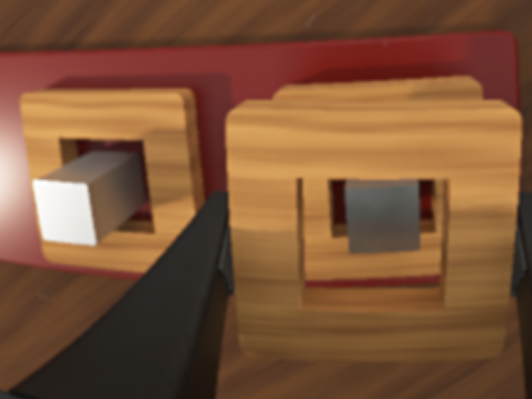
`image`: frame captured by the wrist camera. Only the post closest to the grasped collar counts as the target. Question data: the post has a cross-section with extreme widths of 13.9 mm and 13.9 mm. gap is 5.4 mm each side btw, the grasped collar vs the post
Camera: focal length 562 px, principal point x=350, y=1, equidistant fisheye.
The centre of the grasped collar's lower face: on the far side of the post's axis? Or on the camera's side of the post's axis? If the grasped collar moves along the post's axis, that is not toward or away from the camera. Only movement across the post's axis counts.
Camera's side
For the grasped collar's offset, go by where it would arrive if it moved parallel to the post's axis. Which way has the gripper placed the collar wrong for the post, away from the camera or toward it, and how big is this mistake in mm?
Toward the camera, 1 mm.
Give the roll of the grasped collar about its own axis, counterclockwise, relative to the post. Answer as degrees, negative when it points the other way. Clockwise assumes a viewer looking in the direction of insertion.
-3
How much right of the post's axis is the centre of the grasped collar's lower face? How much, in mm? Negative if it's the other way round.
-2
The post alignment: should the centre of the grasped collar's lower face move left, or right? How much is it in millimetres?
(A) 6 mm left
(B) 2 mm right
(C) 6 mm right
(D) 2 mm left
B
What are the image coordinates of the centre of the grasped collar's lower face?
x=373, y=229
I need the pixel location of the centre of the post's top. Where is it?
x=383, y=220
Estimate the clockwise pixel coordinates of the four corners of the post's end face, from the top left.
x=345, y=188, x=418, y=185, x=420, y=250, x=349, y=254
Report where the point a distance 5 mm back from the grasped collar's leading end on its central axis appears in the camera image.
x=373, y=240
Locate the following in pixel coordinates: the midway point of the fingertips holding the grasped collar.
x=373, y=209
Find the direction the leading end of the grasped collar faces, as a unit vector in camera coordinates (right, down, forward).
[0.04, 0.01, 1.00]
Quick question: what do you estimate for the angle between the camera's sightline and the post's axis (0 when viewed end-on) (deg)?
22 degrees
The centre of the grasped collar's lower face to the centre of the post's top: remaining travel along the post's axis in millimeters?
8 mm
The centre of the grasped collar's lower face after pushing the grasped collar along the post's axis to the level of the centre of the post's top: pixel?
x=373, y=213
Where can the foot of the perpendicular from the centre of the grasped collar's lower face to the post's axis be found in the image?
x=383, y=236
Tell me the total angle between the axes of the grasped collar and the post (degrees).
0 degrees
